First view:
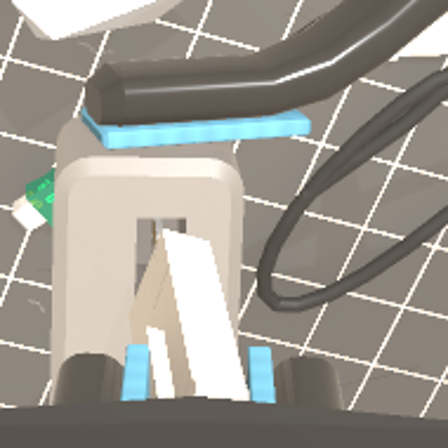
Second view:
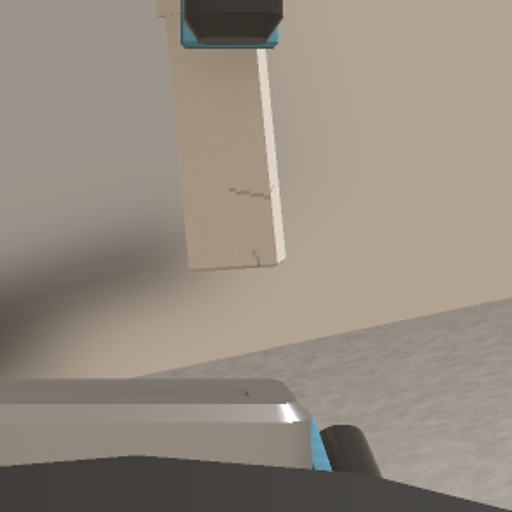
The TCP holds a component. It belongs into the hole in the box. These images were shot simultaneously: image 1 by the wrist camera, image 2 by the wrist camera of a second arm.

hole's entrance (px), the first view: x=160, y=262
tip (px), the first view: x=168, y=276
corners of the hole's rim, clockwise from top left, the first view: x=136, y=217, x=186, y=218, x=183, y=307, x=134, y=307
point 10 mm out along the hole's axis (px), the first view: x=165, y=304
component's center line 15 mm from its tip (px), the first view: x=185, y=365
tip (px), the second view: x=238, y=266
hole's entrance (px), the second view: x=200, y=392
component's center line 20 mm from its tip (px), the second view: x=219, y=69
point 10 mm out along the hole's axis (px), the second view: x=200, y=291
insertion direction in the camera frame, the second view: [0.00, 1.00, -0.07]
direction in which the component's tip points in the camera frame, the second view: [0.09, 1.00, -0.03]
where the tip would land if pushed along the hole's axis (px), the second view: x=238, y=392
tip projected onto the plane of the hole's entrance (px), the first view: x=161, y=226
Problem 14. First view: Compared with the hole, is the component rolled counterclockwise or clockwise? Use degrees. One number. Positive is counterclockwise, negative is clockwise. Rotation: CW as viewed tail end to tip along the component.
-17.9
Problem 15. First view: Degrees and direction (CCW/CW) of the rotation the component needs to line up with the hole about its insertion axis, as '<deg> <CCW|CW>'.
17.9 CCW
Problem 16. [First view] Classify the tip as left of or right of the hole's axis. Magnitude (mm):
right, 0.6 mm
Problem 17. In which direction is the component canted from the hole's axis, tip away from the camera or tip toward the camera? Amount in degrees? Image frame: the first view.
toward, 5.7°
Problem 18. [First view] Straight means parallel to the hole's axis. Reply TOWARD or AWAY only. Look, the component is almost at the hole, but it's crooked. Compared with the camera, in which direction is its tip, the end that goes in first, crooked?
TOWARD
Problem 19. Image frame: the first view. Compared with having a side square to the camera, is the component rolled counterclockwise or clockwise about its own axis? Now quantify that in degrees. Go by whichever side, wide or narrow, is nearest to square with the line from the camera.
clockwise, 30.0°
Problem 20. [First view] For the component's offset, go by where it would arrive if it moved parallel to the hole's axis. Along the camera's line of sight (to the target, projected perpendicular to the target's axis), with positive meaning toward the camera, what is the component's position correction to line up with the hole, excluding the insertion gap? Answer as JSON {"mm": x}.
{"mm": -3.8}
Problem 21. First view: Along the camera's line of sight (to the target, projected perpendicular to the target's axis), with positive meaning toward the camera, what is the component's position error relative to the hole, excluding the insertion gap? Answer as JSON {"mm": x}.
{"mm": 3.8}
